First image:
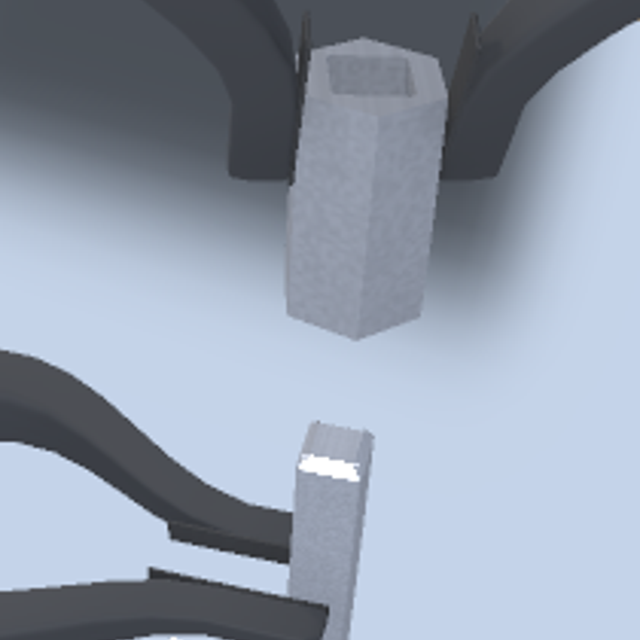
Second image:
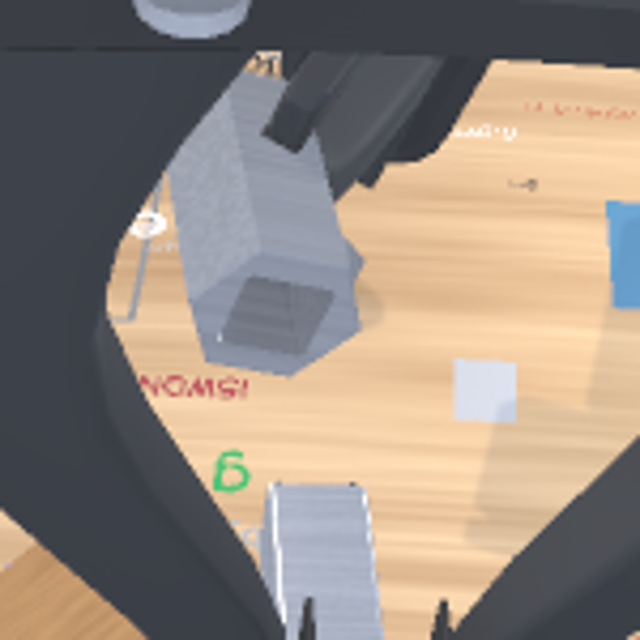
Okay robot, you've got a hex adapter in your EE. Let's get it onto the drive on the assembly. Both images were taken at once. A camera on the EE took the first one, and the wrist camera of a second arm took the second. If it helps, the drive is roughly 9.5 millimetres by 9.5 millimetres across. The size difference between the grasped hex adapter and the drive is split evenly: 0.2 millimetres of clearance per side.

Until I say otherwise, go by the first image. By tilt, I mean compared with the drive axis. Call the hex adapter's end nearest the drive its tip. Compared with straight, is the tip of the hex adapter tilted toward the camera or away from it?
The tip is tilted 4.1° toward the camera.

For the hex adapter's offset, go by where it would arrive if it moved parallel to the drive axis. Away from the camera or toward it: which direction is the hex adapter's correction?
Toward the camera.

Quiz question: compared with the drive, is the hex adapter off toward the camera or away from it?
Away from it

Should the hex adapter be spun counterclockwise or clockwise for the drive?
Clockwise
